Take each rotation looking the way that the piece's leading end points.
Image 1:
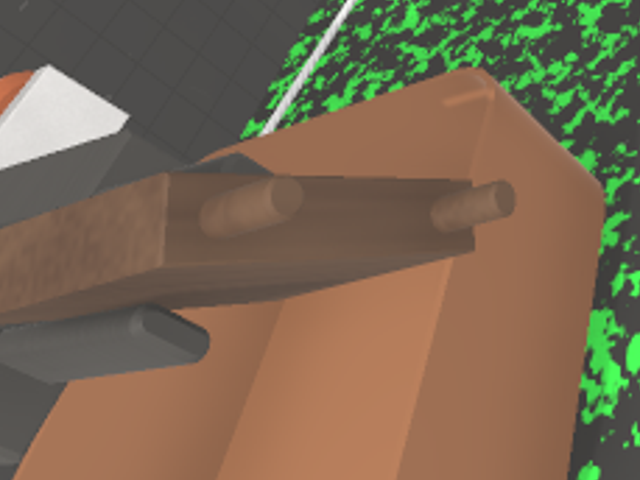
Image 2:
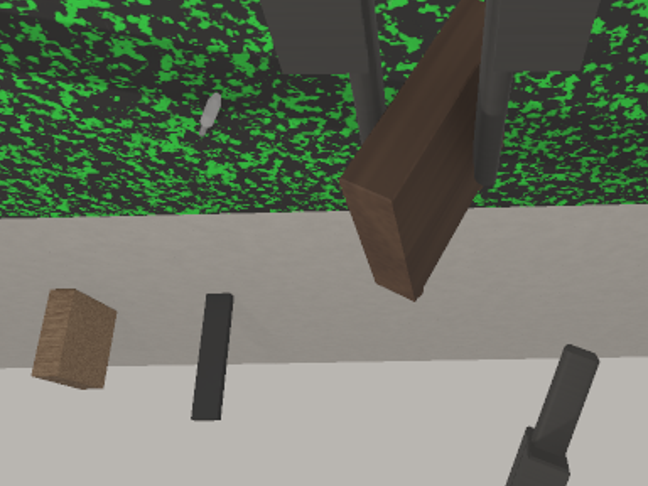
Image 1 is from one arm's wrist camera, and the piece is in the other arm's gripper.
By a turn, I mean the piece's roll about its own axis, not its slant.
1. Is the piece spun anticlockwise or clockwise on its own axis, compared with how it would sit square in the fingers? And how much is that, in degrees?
clockwise, 28°
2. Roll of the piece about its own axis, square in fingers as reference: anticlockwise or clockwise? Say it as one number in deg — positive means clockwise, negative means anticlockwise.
28
